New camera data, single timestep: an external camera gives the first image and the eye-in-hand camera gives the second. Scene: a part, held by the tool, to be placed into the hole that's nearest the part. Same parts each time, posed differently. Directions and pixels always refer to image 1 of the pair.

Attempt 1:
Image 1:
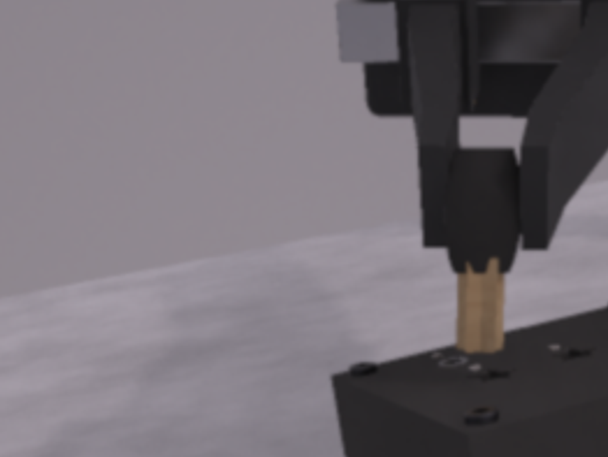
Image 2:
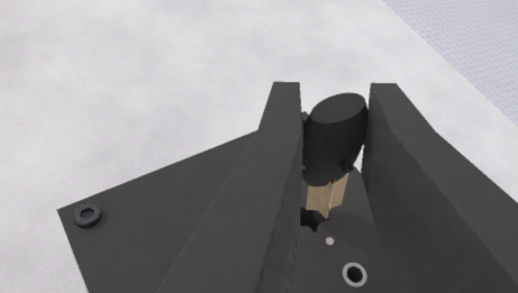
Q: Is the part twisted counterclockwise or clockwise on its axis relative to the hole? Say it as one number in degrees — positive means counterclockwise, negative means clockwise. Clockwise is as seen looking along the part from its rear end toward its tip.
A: -7

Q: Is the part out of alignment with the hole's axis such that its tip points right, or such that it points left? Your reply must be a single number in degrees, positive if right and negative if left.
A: -9

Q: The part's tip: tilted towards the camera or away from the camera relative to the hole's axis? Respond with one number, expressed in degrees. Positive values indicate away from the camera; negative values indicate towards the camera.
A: -4
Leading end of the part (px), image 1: [479, 349]

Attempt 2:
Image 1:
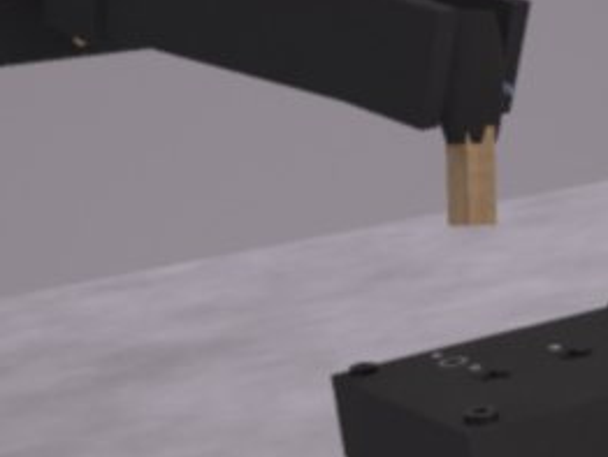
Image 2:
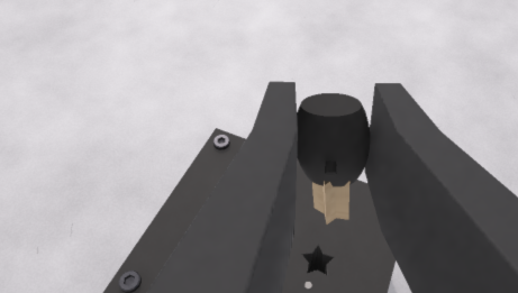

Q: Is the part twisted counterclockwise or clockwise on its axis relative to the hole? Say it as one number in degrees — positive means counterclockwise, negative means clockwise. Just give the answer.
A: 17

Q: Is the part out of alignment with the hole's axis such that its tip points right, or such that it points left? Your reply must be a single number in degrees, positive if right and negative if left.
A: -6

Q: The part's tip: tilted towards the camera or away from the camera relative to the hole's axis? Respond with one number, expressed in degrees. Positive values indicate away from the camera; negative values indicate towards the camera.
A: -3
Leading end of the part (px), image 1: [473, 224]

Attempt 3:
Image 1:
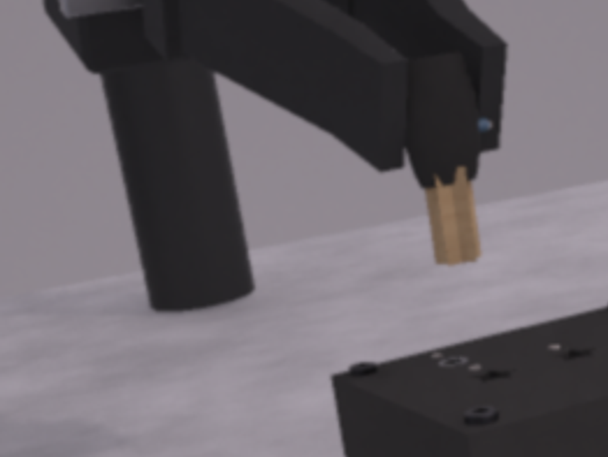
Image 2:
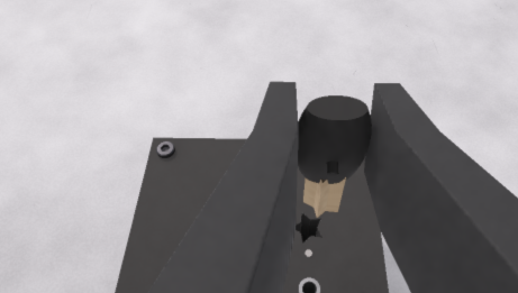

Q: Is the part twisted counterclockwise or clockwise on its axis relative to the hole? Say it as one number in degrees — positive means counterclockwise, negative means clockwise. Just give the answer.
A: 0

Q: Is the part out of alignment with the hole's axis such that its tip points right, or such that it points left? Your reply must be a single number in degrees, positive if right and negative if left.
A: 0

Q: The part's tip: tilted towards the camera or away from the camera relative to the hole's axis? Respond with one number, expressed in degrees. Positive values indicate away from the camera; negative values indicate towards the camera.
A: 0
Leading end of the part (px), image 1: [459, 261]

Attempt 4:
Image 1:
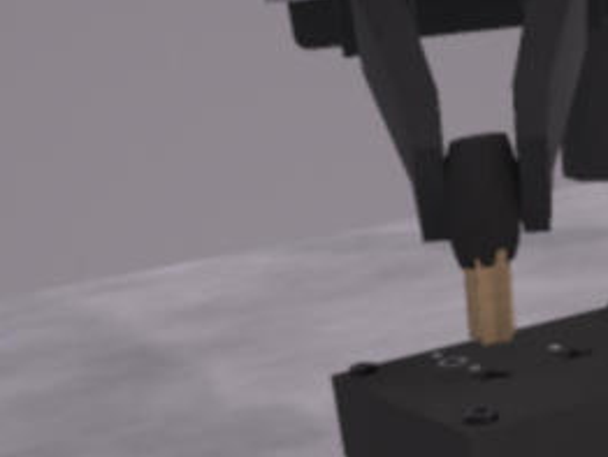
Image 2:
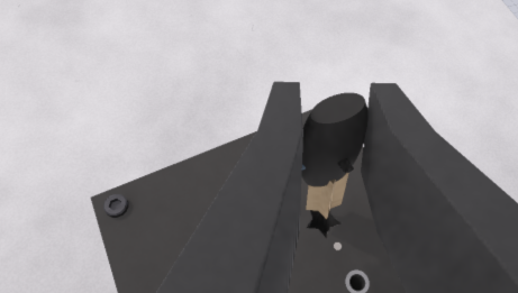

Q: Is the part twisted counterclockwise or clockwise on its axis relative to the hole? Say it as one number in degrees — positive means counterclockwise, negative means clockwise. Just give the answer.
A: 0

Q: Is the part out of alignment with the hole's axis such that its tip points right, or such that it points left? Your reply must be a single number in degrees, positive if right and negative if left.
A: -3

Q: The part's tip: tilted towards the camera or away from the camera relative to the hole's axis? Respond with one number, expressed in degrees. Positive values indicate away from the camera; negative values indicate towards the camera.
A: 6
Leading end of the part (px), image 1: [493, 337]

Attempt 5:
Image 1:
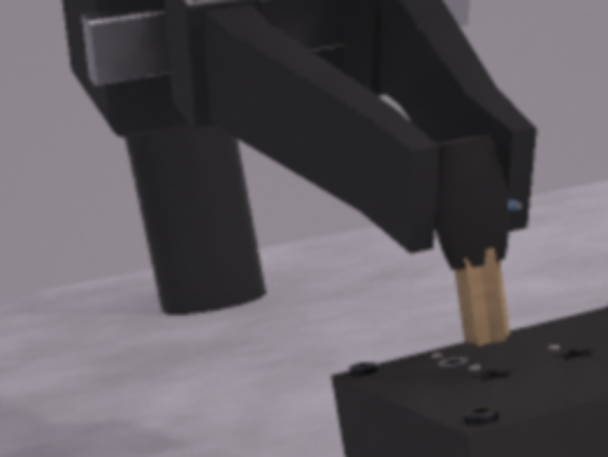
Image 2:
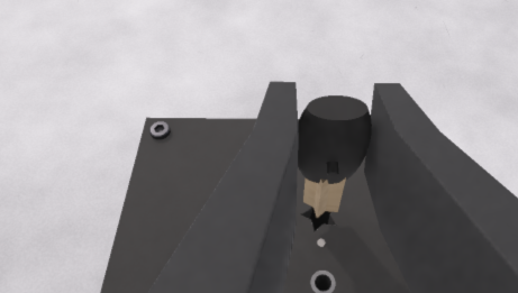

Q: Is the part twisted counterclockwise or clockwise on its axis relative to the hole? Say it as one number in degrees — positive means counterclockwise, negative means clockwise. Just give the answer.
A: 0

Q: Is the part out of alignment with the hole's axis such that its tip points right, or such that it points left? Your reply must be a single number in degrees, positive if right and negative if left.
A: 0

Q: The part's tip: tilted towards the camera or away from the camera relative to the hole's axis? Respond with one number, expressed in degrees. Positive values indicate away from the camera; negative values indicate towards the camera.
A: 0
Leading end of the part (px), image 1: [488, 339]

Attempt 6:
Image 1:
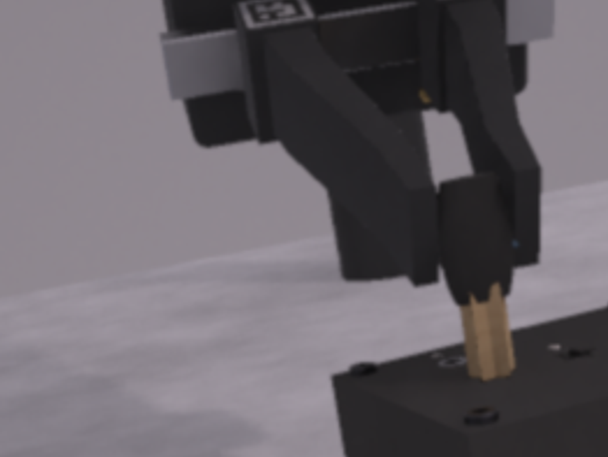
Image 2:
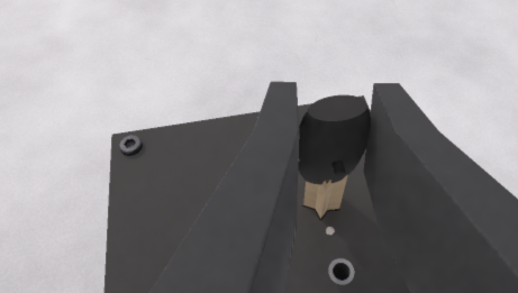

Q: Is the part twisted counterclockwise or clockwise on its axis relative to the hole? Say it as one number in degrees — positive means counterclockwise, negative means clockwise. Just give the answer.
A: 0

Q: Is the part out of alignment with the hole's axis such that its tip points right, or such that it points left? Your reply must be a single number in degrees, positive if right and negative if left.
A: 0

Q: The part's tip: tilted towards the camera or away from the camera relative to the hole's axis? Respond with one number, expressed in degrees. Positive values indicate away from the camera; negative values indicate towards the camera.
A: 0
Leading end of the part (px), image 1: [493, 374]
